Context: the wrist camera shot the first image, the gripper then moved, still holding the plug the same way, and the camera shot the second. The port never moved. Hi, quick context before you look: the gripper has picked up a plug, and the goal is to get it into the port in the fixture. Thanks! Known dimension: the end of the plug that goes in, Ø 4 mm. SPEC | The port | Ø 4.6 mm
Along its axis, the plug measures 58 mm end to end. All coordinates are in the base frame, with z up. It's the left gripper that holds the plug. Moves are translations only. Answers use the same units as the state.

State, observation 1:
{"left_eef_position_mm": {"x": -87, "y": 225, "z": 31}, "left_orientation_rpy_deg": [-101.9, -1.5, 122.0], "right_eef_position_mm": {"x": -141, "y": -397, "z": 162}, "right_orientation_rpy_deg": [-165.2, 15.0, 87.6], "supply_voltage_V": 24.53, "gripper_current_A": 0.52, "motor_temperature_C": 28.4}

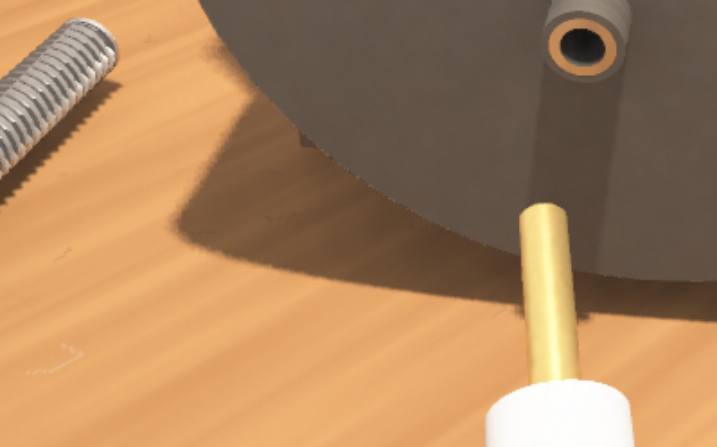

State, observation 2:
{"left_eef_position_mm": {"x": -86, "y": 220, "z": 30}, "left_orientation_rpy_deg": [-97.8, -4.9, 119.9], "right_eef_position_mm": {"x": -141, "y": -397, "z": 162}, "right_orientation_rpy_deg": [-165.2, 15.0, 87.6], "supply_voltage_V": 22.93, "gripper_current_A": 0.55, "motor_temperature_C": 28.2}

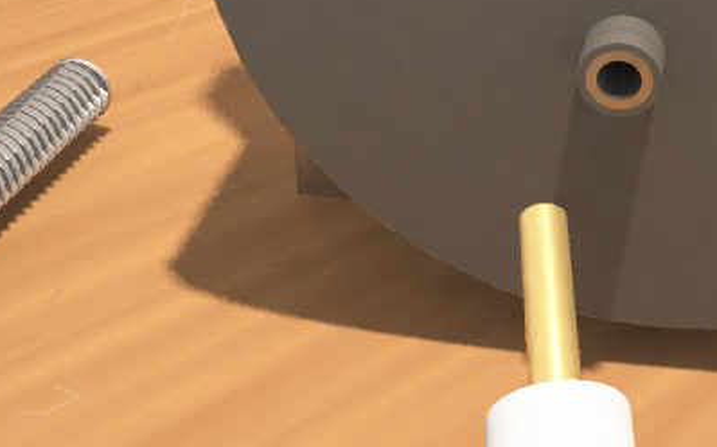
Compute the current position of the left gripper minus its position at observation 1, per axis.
{"x": 1, "y": -5, "z": -1}

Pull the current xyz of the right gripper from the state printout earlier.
{"x": -141, "y": -397, "z": 162}

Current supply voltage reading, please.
22.93 V
